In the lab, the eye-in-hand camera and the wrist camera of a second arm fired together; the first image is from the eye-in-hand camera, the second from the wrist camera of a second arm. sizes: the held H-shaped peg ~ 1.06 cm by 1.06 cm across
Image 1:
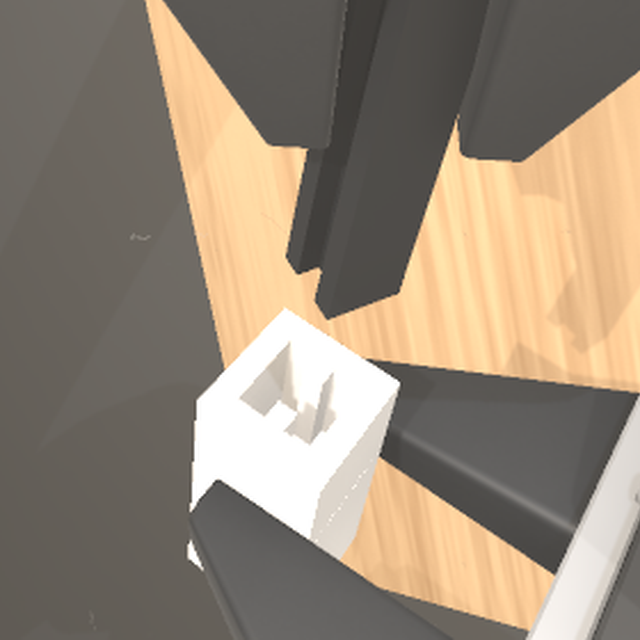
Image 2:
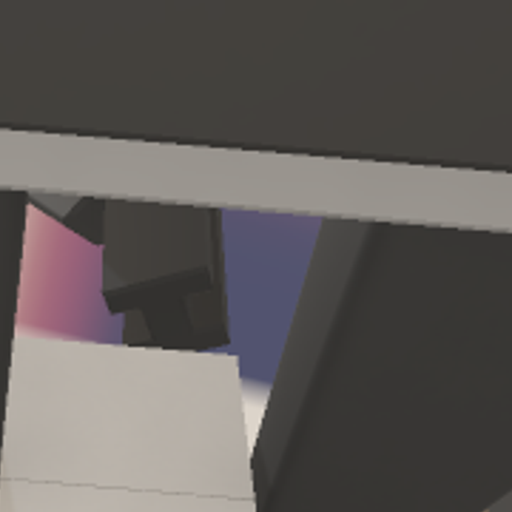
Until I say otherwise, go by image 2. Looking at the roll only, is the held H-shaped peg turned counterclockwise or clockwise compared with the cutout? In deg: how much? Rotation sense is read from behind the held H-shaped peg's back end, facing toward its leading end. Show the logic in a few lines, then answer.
Across its leading end, its midline runs from (120, 332) to (214, 310)
Matched to the cutout, that would run from (119, 316) to (214, 326)
So it's rolled about 25° clockwise
Answer: 25° clockwise

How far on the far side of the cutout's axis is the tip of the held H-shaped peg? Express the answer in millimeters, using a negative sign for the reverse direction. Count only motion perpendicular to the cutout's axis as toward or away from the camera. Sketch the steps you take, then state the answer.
Image 2: leading end at (167, 321), cutout at (105, 425)
Image 1: leading end at (340, 277), cutout at (301, 389)
Let g be the gap along the axis, d the offset away from image 2's camera, and s the offset to the right in image 2
s ≈ 6.3 mm
In image 2 it looks 10.3 mm out along the axis: 0.69 g - 0.72 d + 0.03 s = 10.3
In image 1 it looks 14.2 mm out along the axis: 0.56 g + 0.51 d + 0.65 s = 14.2
Solving: g = 16.5 mm, d = 1.7 mm
Answer: 1.7

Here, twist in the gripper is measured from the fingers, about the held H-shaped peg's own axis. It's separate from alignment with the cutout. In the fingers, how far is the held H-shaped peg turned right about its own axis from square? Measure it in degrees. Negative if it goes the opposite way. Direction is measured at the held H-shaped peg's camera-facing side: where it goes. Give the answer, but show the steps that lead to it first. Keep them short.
Across its leading end, its midline runs from (120, 332) to (214, 310)
Square in the fingers, that would run from (134, 348) to (201, 292)
So it's rolled about 31° right
Answer: 31

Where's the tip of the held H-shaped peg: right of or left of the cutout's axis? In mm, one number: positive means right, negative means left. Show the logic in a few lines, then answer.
Leading end at (167, 321), cutout at (105, 425)
Gap along the axis ≈ 16.5 mm
Pushed straight in, it lands at (174, 435)
Its miss has a component of 68.6 px right
Scale that way ≈ 10.92 px/mm
Offset = 68.6 / 10.92 = 6.3 mm
Answer: 6.3

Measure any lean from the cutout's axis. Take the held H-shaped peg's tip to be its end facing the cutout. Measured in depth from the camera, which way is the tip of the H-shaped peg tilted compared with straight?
Away from the camera

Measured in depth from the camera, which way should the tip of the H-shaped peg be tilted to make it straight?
Toward the camera

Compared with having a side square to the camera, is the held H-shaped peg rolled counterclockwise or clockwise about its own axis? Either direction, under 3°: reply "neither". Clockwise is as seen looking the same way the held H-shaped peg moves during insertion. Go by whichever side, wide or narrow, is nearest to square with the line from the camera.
Clockwise
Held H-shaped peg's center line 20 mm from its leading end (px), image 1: (371, 162)
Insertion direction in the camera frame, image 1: [-0.10, 0.78, 0.61]
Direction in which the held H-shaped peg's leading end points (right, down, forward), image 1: [-0.14, 0.78, 0.61]
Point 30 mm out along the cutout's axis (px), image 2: (103, 233)
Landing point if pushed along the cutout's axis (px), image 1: (325, 355)

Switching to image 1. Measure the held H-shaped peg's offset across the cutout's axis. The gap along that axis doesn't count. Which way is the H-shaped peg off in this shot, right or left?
It's off to the right.

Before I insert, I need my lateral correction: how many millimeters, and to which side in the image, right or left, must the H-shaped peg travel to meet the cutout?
2.4 mm, left

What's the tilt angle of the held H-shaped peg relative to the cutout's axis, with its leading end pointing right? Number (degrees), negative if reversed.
-2

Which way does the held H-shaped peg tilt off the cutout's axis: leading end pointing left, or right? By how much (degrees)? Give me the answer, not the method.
2° left
